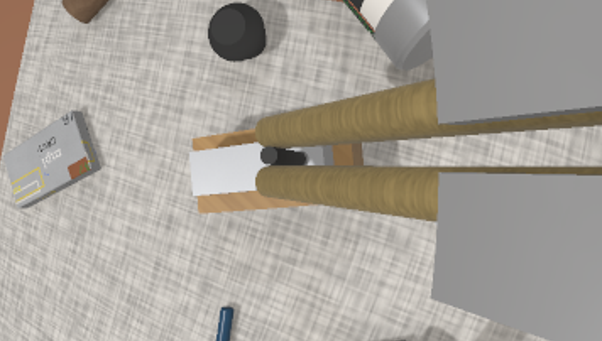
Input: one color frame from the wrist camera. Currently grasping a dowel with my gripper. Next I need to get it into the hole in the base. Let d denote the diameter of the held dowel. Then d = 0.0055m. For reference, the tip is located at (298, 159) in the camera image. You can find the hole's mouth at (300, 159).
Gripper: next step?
It's lined up and straight, so slide it straight in.
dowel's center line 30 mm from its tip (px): (274, 156)
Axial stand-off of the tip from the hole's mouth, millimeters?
Can't tell exactly when looking along the axis: about 0 to 8 mm. A side view would help.
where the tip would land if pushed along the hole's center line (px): (300, 159)
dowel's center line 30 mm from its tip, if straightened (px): (274, 156)
